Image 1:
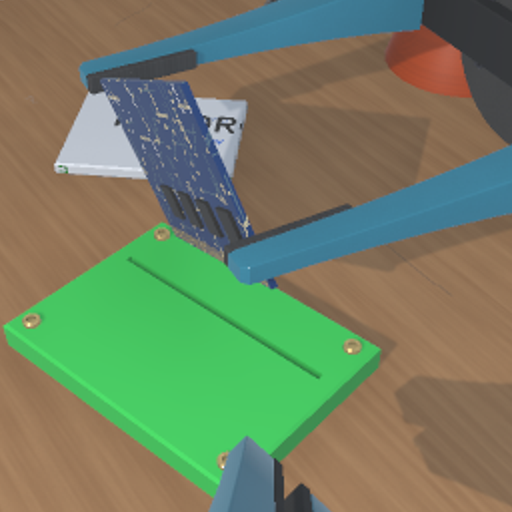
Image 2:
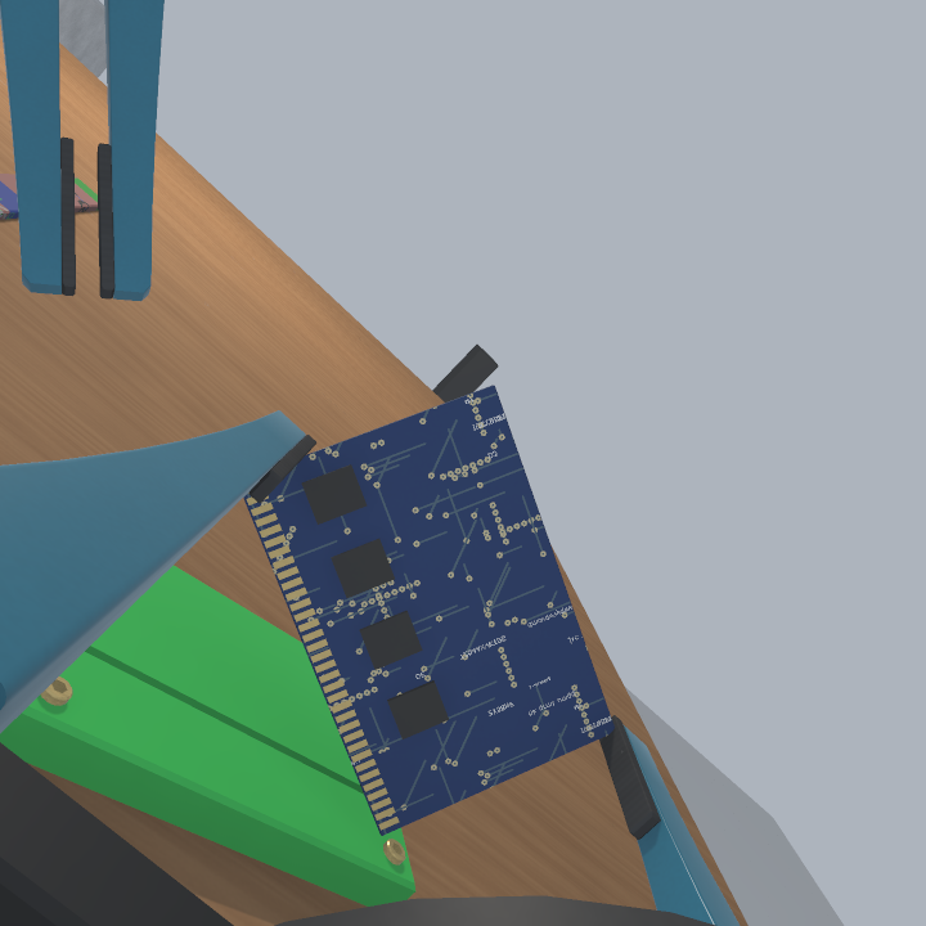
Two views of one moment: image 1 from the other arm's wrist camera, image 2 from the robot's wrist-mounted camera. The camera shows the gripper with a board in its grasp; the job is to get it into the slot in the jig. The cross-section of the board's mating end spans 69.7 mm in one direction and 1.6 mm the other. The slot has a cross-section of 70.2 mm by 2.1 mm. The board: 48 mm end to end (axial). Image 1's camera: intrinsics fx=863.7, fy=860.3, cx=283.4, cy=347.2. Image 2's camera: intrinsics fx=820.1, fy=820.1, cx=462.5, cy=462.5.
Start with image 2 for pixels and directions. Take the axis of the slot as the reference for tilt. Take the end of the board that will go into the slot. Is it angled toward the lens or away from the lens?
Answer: Toward the lens
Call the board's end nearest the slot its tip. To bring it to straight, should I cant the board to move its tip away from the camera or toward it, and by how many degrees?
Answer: Tip away from the camera, 17°
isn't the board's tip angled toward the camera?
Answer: yes
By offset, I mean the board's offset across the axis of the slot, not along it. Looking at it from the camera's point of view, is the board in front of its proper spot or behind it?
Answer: front
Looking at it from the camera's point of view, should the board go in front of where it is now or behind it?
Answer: behind
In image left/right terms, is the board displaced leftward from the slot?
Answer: No
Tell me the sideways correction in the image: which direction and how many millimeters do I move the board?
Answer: Left, 1 mm
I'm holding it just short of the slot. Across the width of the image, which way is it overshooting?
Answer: To the right.
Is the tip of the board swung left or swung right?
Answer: It's swung left.
